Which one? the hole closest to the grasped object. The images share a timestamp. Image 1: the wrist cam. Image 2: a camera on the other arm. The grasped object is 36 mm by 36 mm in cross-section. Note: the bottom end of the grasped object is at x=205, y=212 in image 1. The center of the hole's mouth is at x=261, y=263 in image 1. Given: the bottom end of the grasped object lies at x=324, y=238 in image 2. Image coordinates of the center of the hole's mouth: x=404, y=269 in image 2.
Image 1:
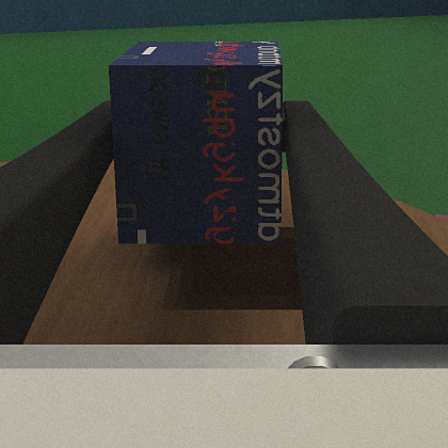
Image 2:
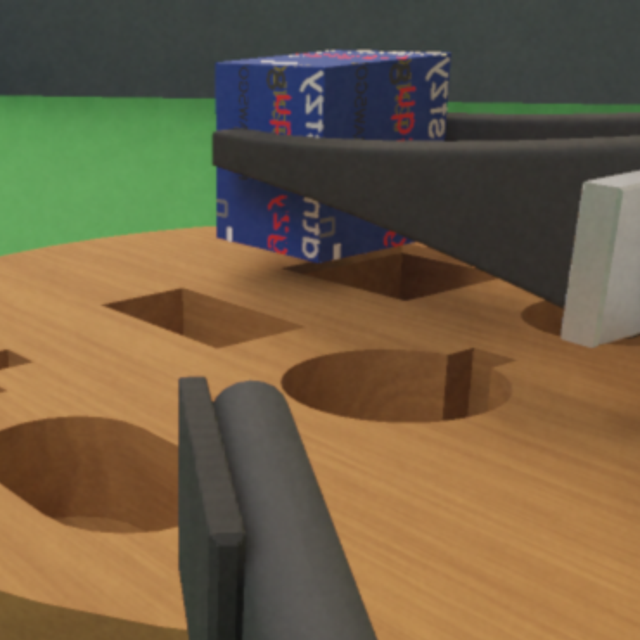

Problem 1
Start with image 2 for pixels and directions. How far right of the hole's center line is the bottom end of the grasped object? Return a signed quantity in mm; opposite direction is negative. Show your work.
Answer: Lower end at x=324, y=238, hole at x=404, y=269
Gap along the axis ≈ 7.4 mm
Pushed straight in, it lands at x=323, y=269
Its miss has a component of 81.0 px left
Scale that way ≈ 4.37 px/mm
Offset = 81.0 / 4.37 = 18.5 mm
Final answer: -18.5
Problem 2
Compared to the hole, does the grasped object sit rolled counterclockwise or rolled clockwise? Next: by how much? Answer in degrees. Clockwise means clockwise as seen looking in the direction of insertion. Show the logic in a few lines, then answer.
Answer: Across its lower end, its midline runs from x=264, y=250 to x=380, y=226
Matched to the hole, that would run from x=264, y=250 to x=380, y=226
So it's rolled about 0°
Final answer: 0°
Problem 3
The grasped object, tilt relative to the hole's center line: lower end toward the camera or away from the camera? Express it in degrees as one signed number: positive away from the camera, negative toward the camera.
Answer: 0
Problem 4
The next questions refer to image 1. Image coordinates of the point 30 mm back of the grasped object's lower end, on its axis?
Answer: x=203, y=93
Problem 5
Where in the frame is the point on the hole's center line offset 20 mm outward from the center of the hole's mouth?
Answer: x=261, y=181
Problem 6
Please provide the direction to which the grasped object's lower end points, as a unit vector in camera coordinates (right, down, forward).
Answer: [0.00, 0.97, 0.25]
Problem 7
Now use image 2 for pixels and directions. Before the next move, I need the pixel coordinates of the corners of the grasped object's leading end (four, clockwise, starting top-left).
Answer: x=216, y=238, x=329, y=216, x=437, y=237, x=318, y=263
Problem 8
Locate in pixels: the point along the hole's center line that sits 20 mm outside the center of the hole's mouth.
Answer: x=409, y=182
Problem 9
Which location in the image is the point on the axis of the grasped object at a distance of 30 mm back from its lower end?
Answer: x=328, y=104
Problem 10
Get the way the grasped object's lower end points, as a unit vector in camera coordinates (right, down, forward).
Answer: [0.05, 0.92, 0.39]
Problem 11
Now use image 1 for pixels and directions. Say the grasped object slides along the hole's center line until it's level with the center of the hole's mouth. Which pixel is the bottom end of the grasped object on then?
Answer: x=206, y=239
